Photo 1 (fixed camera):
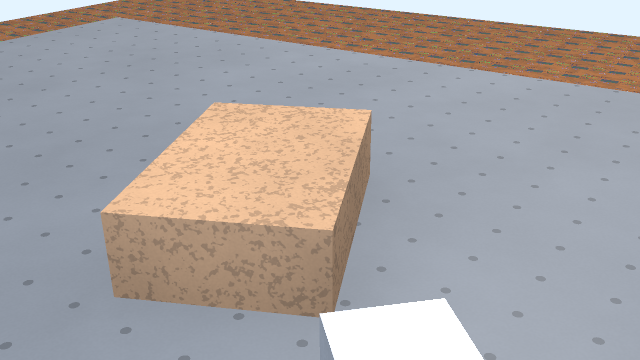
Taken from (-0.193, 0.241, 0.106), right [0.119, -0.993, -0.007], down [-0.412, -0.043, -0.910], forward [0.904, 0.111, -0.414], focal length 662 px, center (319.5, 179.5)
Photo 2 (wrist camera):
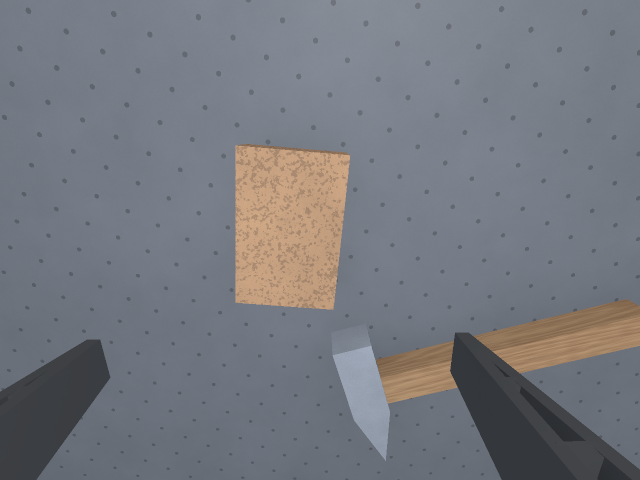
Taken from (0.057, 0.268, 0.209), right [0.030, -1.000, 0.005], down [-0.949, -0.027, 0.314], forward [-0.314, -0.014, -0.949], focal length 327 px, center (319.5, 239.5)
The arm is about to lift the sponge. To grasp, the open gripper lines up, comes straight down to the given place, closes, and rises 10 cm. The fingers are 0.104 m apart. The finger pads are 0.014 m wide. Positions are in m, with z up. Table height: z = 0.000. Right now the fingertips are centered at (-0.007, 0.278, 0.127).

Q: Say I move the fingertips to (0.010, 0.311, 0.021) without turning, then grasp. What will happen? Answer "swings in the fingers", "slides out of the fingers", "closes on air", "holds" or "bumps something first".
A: bumps something first

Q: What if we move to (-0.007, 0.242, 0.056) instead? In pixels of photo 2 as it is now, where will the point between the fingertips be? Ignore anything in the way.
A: (365, 266)

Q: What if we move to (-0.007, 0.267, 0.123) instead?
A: (314, 347)

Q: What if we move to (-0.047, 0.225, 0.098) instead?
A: (411, 392)

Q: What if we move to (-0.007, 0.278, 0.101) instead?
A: (286, 310)
